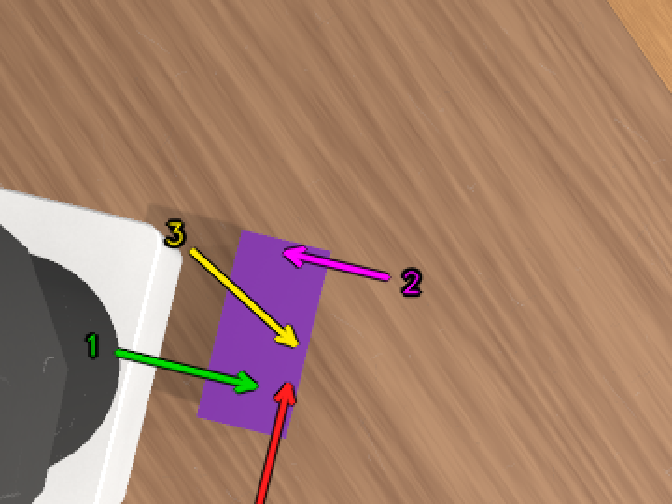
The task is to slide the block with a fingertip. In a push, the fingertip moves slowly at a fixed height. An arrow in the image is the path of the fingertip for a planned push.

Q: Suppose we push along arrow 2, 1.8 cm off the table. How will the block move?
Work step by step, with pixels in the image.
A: The push goes from [386, 277] to [286, 253].
In the image, it goes mostly left.
The center of mass is at [264, 334].
The push's line passes above the center of mass.
Pushing left, above the center of mass, turns it counterclockwise.
Answer: It slides, and turns counterclockwise by about 30° (seen from above).
